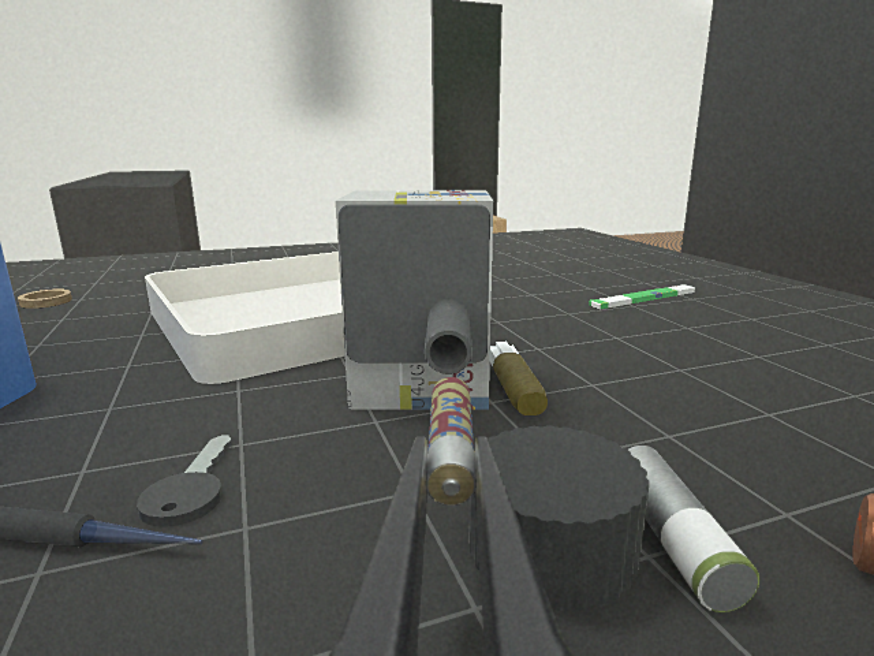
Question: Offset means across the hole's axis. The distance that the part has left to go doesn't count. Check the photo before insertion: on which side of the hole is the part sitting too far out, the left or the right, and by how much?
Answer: The right, 0.9 mm

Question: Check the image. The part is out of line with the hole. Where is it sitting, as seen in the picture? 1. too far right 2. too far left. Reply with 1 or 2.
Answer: 1

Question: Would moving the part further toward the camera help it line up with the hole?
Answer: Yes
